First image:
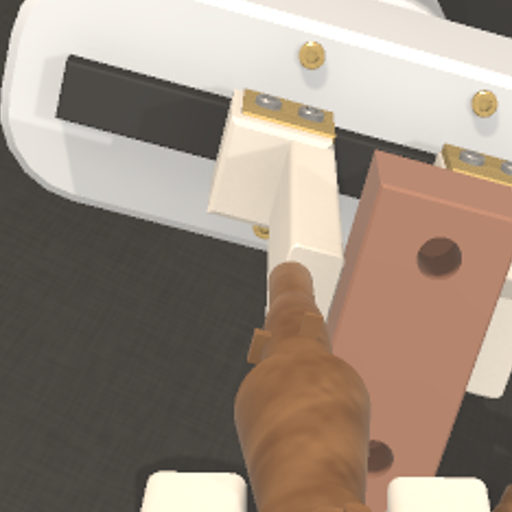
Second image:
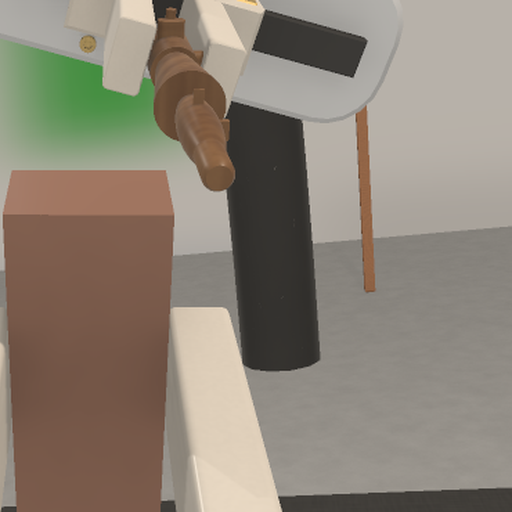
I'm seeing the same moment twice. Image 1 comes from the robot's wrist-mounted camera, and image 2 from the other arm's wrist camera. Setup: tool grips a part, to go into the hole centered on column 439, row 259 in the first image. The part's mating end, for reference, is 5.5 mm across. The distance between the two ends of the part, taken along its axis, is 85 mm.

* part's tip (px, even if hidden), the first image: (290, 278)
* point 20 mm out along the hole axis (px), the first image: (452, 314)
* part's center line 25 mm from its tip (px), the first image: (297, 360)
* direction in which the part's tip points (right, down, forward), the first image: [-0.05, -0.49, 0.87]
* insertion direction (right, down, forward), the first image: [-0.01, -0.49, 0.87]
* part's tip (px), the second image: (219, 178)
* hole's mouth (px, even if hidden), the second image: (85, 224)
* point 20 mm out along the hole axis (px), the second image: (86, 173)
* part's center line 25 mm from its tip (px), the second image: (198, 128)
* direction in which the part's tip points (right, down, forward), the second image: [0.03, 0.50, -0.87]
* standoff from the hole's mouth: 20.2 mm
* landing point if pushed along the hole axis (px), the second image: (236, 229)
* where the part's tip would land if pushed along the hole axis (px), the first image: (290, 225)
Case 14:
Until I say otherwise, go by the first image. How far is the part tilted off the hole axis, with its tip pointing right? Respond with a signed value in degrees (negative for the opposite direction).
-2
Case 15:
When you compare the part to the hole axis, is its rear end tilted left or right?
right
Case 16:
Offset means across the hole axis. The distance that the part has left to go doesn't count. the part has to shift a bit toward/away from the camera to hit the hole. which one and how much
away, 7.6 mm
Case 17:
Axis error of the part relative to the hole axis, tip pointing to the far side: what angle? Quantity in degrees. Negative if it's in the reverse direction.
0
